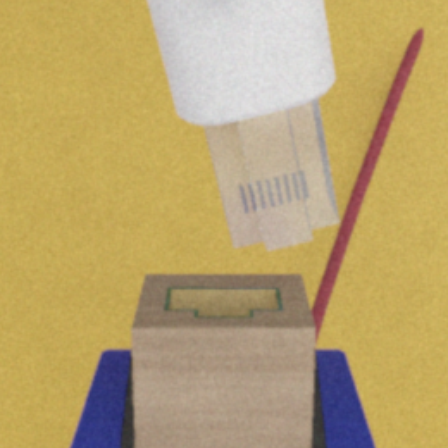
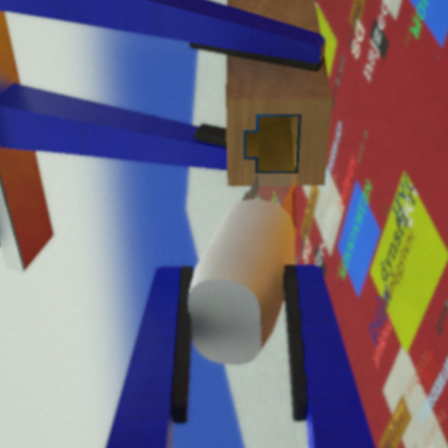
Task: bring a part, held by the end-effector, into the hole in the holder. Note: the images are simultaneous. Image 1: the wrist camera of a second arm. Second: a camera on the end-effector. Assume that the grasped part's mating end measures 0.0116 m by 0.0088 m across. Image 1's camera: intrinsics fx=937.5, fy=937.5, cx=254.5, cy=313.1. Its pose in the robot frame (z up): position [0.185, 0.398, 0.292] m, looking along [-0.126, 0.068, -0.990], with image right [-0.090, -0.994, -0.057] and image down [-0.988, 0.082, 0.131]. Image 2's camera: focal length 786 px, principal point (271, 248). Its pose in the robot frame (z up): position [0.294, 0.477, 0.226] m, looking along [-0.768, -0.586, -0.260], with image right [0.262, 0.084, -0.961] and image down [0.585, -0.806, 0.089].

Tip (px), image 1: (282, 223)
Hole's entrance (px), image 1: (223, 299)
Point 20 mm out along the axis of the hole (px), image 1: (223, 120)
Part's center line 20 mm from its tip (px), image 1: (245, 47)
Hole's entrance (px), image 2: (277, 144)
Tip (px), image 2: (278, 203)
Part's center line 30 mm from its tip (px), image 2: (238, 292)
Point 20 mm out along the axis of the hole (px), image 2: (282, 215)
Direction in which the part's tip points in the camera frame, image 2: [0.20, -0.48, 0.85]
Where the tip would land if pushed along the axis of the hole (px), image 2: (276, 173)
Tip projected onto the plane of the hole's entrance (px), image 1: (280, 299)
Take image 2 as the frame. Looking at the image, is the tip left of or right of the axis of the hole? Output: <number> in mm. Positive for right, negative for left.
-0.7
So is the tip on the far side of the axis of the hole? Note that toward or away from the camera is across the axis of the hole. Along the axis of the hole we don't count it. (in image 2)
Yes
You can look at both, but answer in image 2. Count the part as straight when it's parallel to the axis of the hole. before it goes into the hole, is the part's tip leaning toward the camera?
no
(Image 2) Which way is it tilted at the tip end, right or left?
right
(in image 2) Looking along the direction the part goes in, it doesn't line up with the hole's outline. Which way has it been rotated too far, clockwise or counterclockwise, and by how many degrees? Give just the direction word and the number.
counterclockwise 4
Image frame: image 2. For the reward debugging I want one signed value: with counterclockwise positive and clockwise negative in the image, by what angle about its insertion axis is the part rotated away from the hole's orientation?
4°
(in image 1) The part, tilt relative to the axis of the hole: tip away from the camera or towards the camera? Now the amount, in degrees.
Away, 15 degrees
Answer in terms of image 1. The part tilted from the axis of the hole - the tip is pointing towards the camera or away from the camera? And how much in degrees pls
Away, 15 degrees
